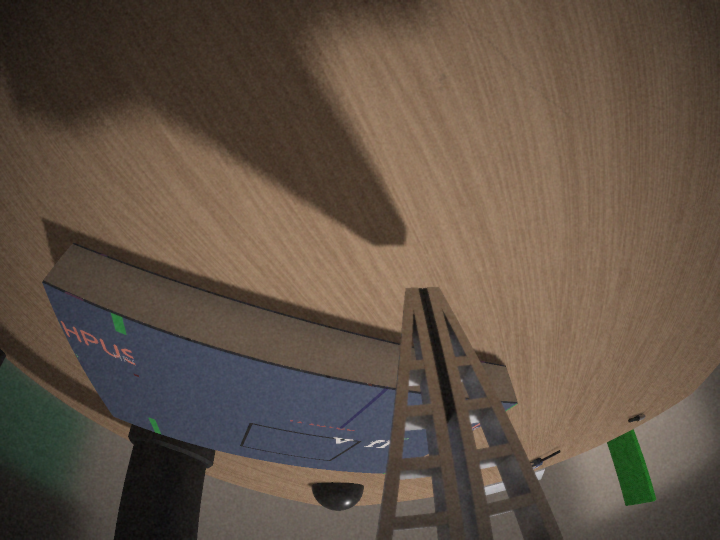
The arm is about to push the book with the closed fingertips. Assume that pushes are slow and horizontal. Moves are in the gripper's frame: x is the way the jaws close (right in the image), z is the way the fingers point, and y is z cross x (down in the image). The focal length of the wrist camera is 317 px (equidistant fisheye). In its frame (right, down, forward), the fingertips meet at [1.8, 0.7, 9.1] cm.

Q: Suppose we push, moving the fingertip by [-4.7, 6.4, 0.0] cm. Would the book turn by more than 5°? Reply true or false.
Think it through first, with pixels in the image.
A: The push goes from [421, 295] to [298, 395].
In the image, it goes mostly left.
The center of mass is at [271, 412]. Projected to the push's height, it's at [270, 418].
The push's line passes through the center of mass.
Pushing left, through the center of mass, slides it with almost no turn.
Answer: false

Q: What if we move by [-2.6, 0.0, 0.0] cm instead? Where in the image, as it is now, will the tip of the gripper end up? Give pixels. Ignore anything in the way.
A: [330, 298]
